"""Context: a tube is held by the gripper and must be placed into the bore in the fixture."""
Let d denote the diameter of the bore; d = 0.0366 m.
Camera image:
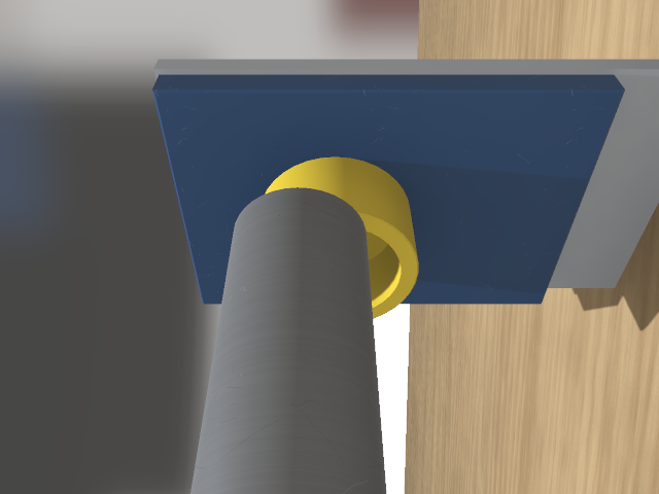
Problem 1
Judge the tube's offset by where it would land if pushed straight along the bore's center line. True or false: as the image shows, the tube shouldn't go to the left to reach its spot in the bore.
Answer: True

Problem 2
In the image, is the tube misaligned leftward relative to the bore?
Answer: Yes

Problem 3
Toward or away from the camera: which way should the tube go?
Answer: Away from the camera

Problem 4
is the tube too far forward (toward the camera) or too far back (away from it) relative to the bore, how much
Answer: too far forward, 22.1 mm
